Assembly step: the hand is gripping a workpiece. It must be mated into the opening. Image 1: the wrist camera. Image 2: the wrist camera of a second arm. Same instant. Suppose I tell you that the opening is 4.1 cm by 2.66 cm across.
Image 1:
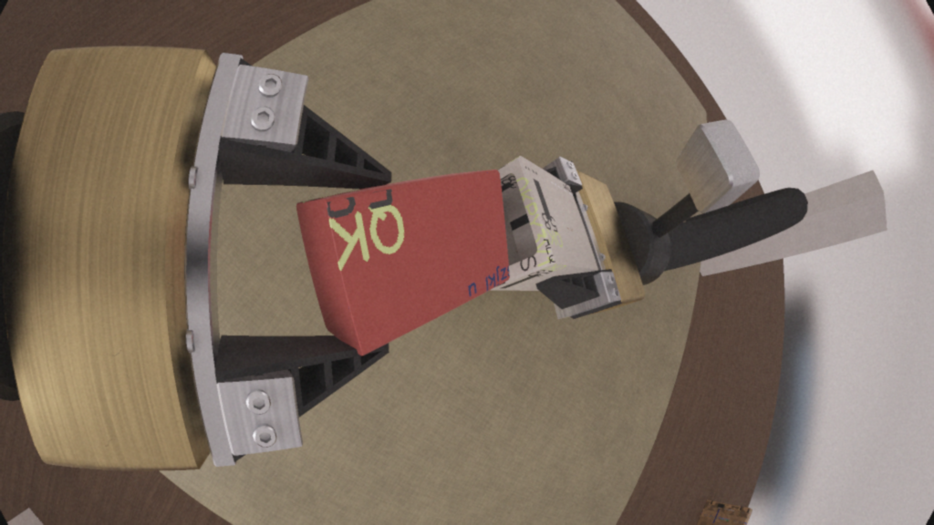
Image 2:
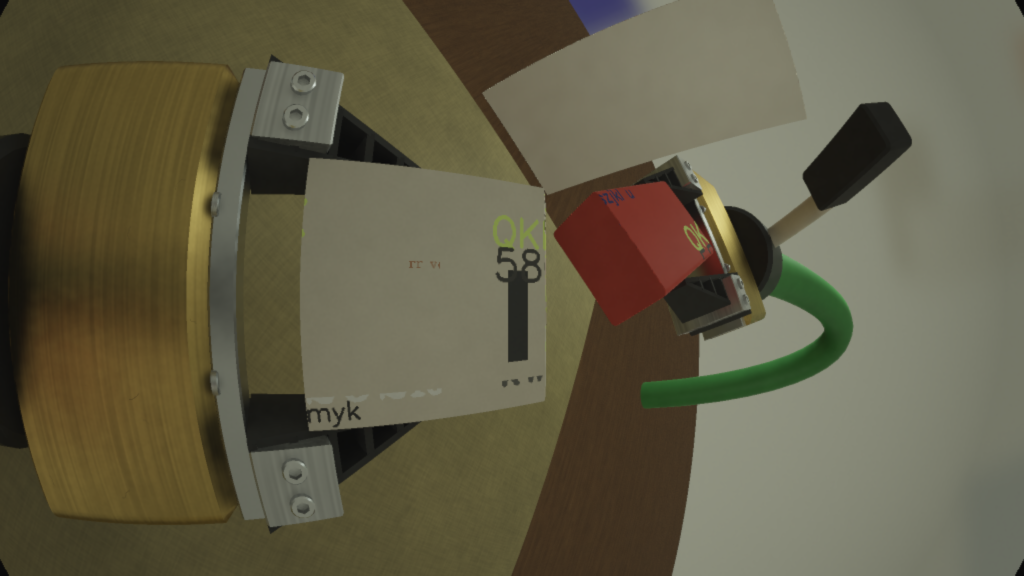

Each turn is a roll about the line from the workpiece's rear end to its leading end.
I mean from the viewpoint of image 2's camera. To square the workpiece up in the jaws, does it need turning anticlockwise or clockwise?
clockwise
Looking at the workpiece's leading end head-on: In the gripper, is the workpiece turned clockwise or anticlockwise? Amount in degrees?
anticlockwise, 7 degrees
